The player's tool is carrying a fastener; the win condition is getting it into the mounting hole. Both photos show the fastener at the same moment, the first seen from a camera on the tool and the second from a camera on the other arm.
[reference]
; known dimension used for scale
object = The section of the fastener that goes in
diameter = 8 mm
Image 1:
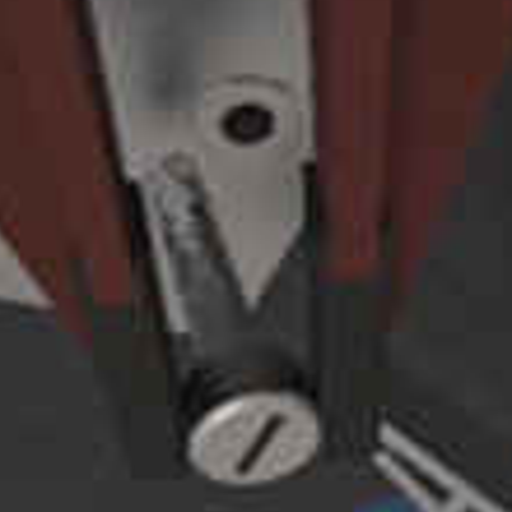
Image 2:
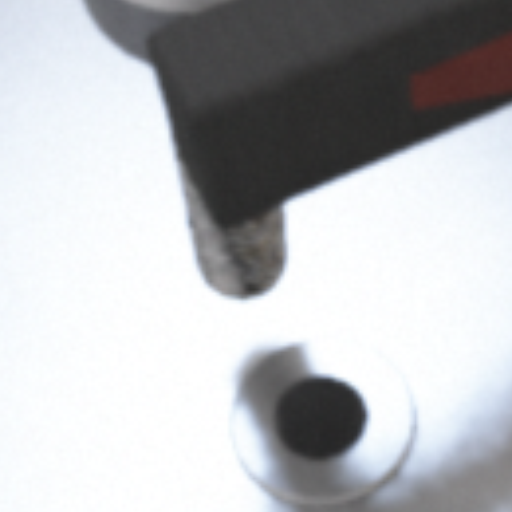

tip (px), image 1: x=171, y=174
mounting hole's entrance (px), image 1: x=247, y=124
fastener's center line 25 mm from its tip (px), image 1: x=208, y=286
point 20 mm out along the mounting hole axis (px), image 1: x=261, y=207
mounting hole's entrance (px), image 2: x=321, y=416
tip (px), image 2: x=242, y=260
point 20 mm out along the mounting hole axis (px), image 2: x=296, y=296
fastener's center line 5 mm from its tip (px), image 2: x=238, y=234
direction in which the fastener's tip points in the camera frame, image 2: [-0.03, 0.27, 0.96]
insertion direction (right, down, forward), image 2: [0.04, 0.39, 0.92]
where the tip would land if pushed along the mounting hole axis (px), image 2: x=255, y=315
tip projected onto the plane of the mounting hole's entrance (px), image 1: x=169, y=138

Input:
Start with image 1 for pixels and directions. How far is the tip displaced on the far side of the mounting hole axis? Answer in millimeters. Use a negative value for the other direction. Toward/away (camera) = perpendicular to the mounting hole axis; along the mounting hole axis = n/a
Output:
1.2

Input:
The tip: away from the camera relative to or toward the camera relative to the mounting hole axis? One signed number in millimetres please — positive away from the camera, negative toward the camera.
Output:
1.2

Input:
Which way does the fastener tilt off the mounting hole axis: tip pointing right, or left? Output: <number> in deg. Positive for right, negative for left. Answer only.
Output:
-8.4

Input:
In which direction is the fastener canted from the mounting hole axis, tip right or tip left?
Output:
left

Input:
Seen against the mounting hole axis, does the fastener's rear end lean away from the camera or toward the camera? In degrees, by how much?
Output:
0.9° toward

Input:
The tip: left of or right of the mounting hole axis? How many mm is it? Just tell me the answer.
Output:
11.5 mm left

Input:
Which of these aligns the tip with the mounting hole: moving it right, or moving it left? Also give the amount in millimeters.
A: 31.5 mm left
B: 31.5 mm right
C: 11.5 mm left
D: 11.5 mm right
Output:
D

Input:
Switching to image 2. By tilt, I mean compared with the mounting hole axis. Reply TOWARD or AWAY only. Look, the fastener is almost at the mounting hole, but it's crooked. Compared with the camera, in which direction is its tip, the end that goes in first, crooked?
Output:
AWAY

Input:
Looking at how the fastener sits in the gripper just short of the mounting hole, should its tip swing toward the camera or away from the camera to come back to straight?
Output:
Its tip should swing 8.0° toward the camera.

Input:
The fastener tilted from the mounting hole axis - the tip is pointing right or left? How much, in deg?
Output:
2.6° left

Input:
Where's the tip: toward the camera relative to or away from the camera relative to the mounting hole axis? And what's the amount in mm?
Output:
11.0 mm away

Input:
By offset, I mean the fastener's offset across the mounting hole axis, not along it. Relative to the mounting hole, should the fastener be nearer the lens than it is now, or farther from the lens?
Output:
Nearer
